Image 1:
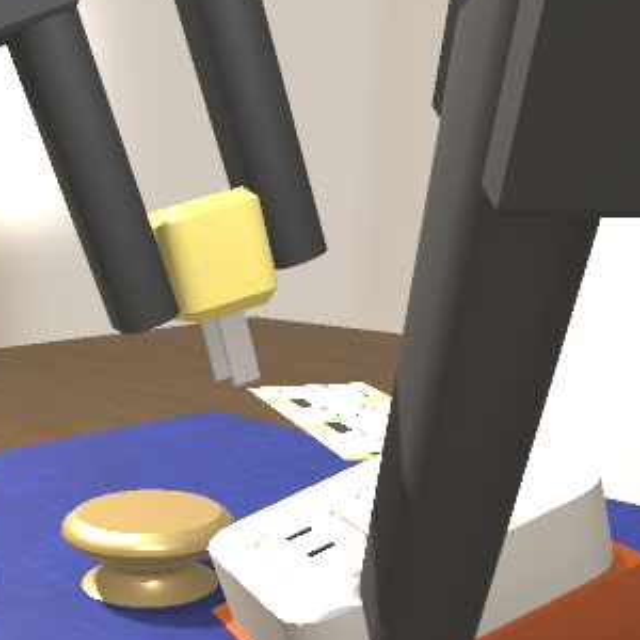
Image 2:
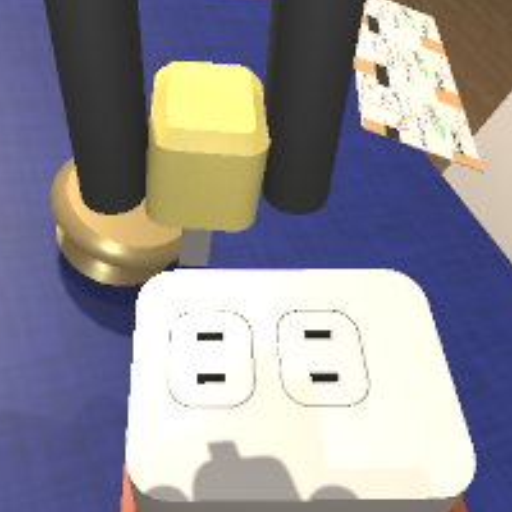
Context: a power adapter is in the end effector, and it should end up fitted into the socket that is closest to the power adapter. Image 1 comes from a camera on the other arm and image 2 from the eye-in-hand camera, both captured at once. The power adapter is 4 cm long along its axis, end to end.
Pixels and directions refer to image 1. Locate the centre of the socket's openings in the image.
[309, 541]
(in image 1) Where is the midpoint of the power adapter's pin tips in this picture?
[237, 380]
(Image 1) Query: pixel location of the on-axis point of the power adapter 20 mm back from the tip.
[215, 294]
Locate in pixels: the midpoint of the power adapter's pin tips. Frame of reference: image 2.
[193, 243]
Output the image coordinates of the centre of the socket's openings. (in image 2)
[210, 356]
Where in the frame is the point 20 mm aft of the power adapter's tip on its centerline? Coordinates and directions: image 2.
[200, 176]
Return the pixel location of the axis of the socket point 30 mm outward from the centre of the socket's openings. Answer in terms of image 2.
[211, 292]
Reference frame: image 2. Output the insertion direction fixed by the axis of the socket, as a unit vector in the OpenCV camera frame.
[0.00, 0.73, 0.68]
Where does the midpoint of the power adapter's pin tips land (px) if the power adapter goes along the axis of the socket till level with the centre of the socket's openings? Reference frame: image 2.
[195, 348]
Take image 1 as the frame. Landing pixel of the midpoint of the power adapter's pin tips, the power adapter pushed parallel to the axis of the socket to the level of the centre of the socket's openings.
[290, 545]
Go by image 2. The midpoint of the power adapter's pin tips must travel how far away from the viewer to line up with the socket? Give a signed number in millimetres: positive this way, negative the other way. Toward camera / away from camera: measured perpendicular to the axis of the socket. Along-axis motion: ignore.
-2
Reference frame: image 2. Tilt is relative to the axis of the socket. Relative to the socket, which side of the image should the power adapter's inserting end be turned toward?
Right
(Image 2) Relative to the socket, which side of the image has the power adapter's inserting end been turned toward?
Left
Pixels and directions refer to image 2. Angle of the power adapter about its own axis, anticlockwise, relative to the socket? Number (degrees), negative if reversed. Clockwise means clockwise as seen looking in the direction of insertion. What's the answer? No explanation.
-1
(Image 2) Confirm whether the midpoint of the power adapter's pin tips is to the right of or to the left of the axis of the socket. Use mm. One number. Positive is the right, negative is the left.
-4
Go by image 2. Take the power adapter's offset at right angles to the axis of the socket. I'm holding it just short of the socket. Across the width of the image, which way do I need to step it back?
To the right.
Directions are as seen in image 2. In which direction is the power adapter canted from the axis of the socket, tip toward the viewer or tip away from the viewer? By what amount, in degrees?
5 degrees toward
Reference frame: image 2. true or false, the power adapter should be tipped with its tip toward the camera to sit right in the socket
false
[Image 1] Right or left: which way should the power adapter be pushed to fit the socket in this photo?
It should be pushed to the right.
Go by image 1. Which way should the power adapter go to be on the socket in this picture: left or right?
right
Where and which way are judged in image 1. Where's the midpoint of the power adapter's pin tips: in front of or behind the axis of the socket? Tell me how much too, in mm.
1 mm behind
